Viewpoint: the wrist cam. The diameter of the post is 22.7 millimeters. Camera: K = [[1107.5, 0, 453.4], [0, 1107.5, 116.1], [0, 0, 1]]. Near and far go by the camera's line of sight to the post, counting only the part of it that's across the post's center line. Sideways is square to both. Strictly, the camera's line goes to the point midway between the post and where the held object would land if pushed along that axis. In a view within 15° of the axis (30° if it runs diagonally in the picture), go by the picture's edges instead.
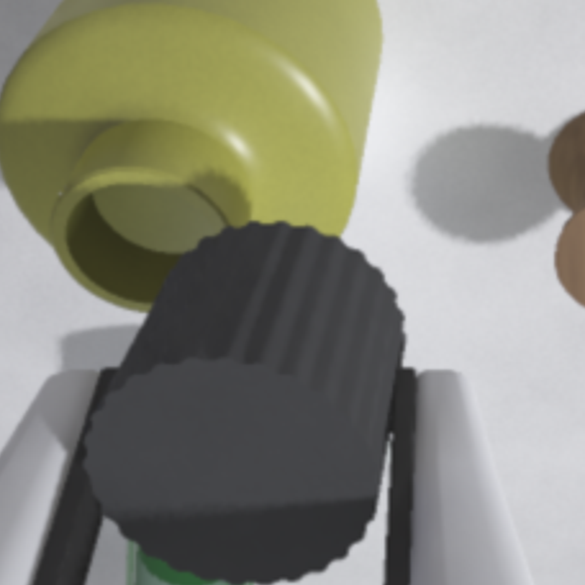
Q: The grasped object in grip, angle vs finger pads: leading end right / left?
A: right
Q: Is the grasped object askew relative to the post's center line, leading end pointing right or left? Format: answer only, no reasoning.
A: right
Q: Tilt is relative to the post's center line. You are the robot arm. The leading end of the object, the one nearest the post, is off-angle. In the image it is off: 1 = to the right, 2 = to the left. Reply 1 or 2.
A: 1
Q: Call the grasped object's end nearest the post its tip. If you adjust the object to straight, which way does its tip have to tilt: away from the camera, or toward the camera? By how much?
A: Toward the camera, 5 degrees
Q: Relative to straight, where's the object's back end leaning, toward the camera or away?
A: It's leaning toward the camera.
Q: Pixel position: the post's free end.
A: (142, 245)
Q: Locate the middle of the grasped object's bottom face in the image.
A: (283, 327)
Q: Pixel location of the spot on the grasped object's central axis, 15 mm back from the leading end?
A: (252, 416)
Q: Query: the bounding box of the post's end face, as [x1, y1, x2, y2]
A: [52, 171, 232, 313]
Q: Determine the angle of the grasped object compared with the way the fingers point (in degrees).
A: 13
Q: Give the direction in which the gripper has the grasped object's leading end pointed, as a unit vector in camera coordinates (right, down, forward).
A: [0.07, -0.43, 0.90]
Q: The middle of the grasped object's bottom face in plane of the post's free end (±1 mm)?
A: no
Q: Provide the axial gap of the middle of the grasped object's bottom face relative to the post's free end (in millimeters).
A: 10
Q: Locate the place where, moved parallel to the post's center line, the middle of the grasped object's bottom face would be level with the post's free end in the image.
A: (296, 269)
